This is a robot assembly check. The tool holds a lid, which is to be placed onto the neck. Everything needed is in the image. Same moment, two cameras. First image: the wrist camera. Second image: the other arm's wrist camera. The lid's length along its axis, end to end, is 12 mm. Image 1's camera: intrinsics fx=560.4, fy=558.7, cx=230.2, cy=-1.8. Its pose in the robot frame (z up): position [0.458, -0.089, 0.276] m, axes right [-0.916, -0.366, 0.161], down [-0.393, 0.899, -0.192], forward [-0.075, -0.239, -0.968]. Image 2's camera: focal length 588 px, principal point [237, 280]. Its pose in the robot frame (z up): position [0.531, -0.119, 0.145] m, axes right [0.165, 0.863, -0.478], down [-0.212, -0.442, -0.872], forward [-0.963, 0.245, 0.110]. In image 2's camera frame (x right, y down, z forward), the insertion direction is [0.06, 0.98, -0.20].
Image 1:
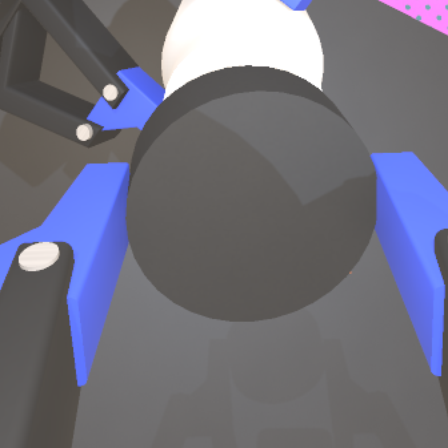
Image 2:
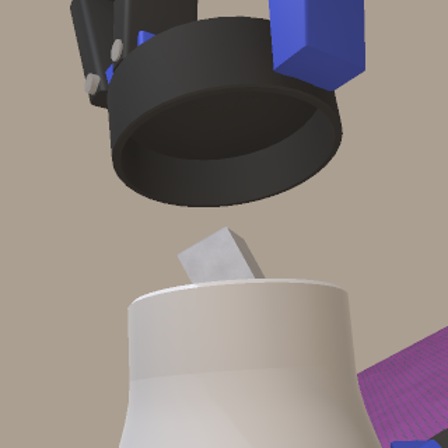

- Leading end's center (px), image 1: [244, 171]
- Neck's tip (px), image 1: [243, 113]
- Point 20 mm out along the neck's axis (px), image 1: [244, 158]
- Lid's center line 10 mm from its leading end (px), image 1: [253, 203]
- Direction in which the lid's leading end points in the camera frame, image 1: [-0.12, -0.21, 0.97]
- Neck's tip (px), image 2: [238, 300]
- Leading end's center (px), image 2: [228, 157]
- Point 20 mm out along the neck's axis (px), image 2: [230, 186]
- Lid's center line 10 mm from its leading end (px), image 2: [221, 108]
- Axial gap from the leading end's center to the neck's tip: 25.2 mm
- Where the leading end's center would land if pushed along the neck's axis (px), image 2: [237, 300]
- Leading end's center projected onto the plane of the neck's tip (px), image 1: [243, 113]
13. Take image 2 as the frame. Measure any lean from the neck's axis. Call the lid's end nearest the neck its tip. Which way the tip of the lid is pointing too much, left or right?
It points too much to the right.
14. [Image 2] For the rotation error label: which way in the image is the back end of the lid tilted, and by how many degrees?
Left, 4°
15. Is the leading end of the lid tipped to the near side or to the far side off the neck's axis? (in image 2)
Near side
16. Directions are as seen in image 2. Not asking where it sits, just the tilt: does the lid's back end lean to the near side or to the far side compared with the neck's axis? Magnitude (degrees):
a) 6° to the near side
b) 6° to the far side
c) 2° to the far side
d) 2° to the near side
b
